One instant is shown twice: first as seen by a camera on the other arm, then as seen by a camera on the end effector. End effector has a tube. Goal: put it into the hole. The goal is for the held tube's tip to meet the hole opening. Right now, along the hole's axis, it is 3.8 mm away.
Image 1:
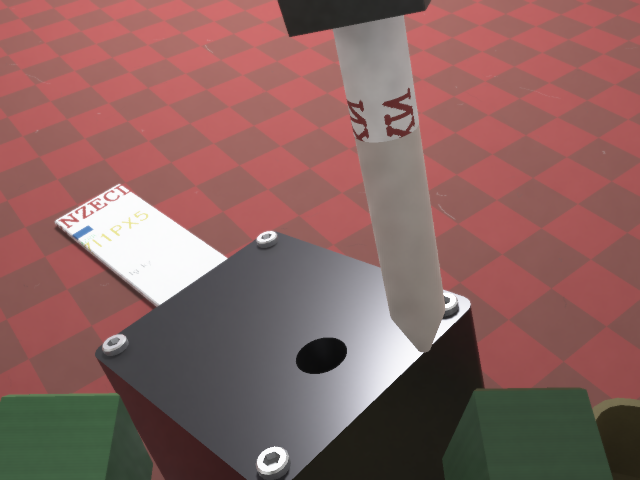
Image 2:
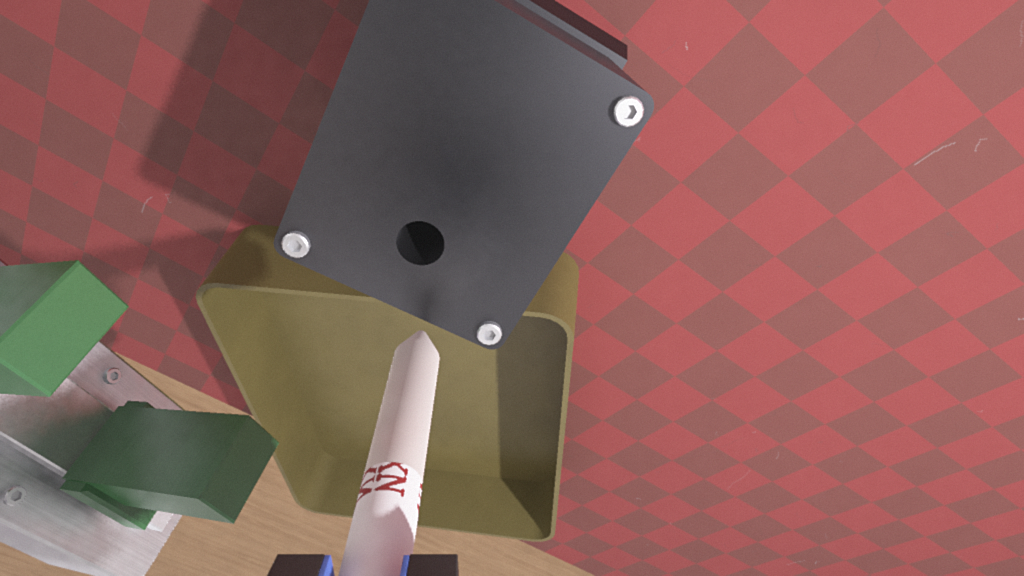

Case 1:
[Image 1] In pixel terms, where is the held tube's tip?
[424, 348]
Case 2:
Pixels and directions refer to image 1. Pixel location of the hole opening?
[321, 355]
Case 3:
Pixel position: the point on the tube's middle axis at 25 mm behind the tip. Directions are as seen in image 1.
[407, 252]
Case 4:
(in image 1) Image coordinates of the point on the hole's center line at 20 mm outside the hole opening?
[299, 287]
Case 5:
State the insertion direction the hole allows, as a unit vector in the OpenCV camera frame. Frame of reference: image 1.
[0.25, 0.83, 0.50]
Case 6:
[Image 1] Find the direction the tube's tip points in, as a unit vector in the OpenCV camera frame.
[0.21, 0.84, 0.50]
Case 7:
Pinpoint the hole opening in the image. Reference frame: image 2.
[420, 243]
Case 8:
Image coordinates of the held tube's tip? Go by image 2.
[421, 334]
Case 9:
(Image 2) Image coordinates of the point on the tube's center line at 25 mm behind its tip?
[409, 394]
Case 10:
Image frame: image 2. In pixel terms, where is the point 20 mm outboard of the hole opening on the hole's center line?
[409, 278]
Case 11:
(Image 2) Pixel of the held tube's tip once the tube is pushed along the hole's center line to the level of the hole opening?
[422, 327]
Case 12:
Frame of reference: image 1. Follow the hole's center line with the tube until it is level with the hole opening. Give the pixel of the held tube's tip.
[426, 360]
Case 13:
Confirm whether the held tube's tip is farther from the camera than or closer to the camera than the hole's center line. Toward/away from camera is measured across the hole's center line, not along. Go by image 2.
Farther
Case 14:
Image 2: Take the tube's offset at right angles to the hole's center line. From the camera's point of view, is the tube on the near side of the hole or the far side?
The far side.
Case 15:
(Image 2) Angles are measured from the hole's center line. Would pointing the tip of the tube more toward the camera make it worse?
Yes
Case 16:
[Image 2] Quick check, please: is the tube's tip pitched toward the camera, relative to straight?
Yes
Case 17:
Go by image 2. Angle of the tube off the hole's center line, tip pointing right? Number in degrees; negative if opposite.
-1
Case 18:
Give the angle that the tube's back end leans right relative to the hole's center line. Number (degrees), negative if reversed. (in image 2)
+1
